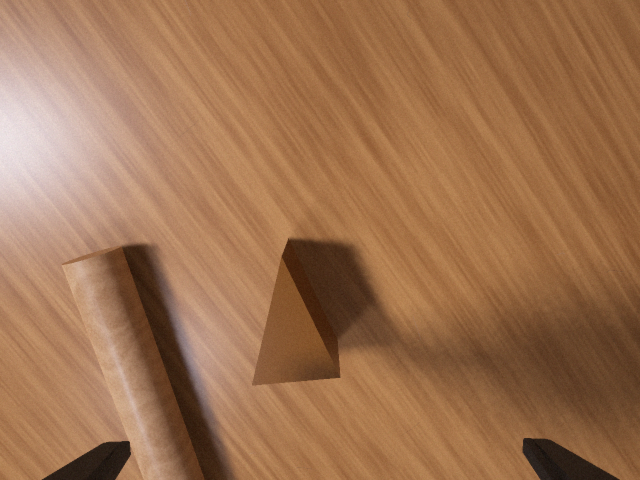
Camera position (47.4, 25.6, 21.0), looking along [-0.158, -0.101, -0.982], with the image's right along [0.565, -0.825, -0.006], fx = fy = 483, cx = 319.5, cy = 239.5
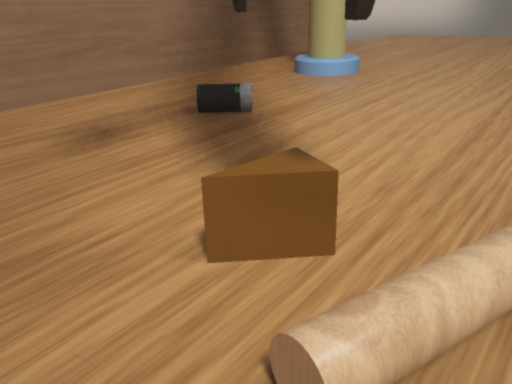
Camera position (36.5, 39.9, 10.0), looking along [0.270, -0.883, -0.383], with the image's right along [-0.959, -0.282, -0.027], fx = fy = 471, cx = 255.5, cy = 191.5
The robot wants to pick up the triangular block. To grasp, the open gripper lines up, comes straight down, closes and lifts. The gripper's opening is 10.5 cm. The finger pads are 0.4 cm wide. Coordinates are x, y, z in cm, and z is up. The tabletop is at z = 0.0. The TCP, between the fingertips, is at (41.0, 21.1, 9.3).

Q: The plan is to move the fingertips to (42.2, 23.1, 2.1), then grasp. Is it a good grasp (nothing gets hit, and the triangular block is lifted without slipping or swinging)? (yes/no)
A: yes

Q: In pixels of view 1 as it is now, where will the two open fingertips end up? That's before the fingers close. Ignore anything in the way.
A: (173, 292) and (431, 289)

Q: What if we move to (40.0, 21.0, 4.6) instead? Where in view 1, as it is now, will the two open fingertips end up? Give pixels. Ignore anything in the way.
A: (168, 390) and (454, 387)

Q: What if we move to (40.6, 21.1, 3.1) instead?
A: (186, 360) and (451, 358)

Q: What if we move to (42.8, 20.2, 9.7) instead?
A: (190, 423) and (600, 420)
